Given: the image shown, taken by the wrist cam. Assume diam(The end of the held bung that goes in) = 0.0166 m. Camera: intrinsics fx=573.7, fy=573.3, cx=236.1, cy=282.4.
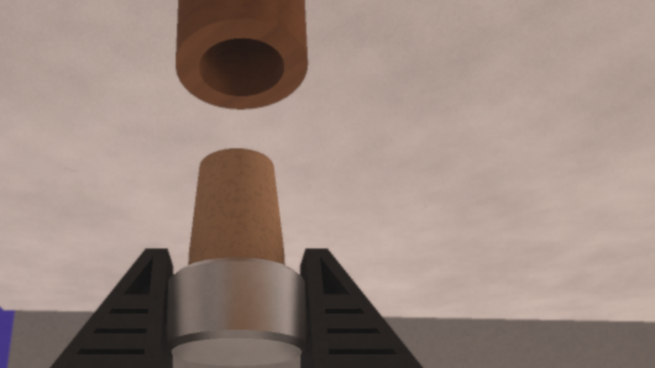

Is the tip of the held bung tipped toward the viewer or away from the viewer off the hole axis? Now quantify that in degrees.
0°
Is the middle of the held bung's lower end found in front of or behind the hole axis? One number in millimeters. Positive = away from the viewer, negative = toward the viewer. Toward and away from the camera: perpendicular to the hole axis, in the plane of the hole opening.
-2
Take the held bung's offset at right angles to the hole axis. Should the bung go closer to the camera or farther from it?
Farther
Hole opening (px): (241, 69)
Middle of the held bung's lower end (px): (236, 168)
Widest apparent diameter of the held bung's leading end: 75 px
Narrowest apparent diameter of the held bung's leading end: 38 px
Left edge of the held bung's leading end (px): (199, 168)
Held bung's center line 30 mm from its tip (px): (236, 326)
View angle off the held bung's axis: 60°
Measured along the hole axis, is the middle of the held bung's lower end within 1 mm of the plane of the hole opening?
No
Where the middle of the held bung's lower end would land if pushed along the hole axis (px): (236, 62)
